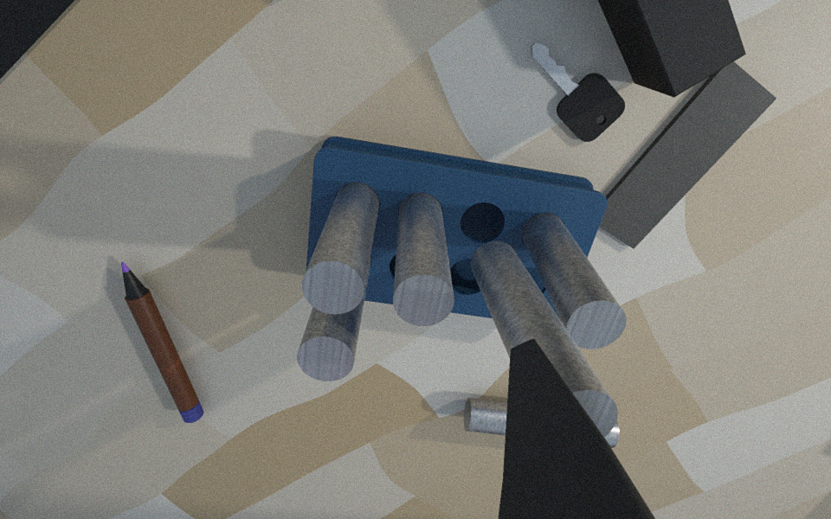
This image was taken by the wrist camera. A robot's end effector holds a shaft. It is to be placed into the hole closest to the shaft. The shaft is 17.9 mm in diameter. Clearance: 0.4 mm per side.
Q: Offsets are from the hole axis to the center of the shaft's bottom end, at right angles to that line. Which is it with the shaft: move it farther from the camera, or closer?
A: Move it closer to the camera, 7.0 mm.
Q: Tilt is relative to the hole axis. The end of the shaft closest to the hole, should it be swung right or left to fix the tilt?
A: It should be swung right.
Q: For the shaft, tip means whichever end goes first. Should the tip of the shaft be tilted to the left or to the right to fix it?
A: The tip should be tilted to the right.
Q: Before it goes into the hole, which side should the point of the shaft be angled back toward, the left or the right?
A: It should be angled back toward the right.
